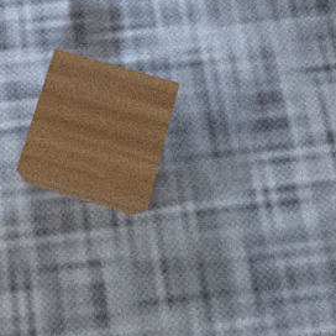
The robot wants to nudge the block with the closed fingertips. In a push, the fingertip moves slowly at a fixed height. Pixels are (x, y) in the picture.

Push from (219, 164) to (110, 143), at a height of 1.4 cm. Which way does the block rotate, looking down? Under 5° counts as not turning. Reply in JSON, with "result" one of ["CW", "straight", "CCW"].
{"result": "straight"}
